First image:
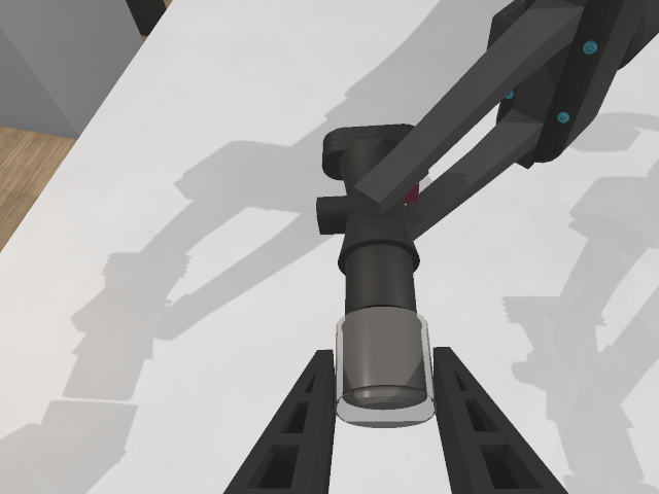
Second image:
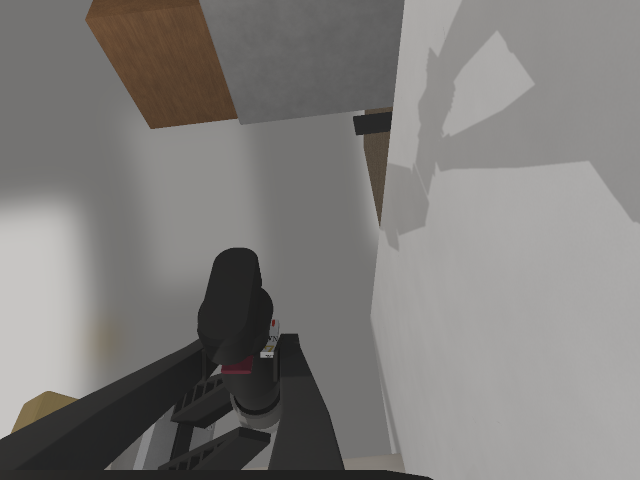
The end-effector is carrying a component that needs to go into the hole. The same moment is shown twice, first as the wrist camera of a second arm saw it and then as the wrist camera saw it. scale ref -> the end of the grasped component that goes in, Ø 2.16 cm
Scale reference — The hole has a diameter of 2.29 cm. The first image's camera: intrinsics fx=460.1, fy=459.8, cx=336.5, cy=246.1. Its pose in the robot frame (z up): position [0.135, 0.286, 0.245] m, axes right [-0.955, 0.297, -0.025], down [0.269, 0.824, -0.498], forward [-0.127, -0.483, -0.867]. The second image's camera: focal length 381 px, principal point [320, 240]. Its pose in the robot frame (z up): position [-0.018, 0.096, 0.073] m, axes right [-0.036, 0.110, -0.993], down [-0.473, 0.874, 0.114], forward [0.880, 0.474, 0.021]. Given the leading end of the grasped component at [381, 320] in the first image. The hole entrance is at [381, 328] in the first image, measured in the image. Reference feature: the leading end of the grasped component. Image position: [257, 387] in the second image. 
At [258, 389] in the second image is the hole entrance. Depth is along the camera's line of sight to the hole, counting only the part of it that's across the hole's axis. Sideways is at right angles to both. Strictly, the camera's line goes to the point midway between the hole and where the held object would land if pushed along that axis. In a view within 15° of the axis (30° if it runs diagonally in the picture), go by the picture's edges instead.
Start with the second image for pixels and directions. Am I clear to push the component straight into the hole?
Yes. It's lined up and straight, so slide it straight in.
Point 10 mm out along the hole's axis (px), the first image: [380, 298]
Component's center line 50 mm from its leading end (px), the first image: [375, 195]
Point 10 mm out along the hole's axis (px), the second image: [255, 381]
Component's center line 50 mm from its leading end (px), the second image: [242, 334]
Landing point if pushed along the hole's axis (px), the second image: [258, 389]
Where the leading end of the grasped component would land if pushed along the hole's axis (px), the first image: [381, 328]
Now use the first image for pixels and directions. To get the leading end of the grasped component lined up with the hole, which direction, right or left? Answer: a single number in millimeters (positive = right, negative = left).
0.0
